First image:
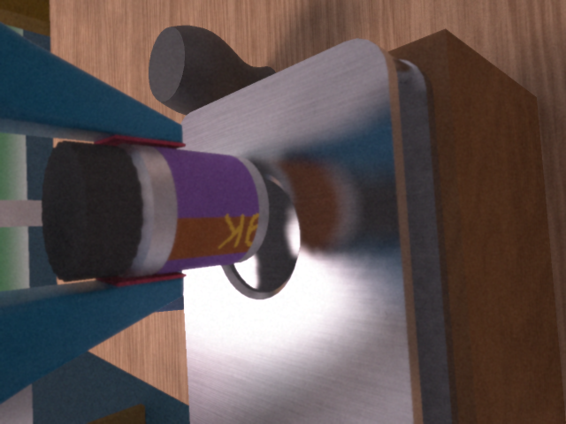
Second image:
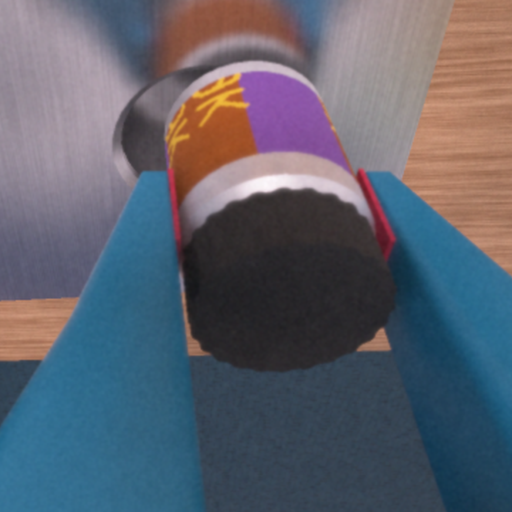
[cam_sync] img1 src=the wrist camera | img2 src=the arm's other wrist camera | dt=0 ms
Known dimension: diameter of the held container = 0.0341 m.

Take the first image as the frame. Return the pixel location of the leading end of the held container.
[237, 209]

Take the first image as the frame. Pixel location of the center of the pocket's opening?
[252, 235]

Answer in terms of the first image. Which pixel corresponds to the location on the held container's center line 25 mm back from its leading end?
[166, 210]

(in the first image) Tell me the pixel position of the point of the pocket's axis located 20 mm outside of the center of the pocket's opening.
[197, 239]

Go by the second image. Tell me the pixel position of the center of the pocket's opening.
[201, 145]

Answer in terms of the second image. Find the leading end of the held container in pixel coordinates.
[242, 127]

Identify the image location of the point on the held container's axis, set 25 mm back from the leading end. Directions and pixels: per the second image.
[261, 203]

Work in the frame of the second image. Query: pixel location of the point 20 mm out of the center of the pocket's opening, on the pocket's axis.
[211, 204]

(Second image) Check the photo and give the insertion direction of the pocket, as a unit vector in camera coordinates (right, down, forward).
[0.00, -0.67, 0.74]

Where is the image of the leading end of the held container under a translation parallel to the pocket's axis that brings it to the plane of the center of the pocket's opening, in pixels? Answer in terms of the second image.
[241, 123]

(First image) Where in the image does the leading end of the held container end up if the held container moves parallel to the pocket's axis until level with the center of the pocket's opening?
[240, 209]

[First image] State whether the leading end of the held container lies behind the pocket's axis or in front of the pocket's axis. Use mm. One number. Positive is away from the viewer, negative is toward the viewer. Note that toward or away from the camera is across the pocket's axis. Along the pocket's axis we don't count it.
5

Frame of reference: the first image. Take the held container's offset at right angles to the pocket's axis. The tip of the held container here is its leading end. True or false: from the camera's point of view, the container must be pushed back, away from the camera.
False
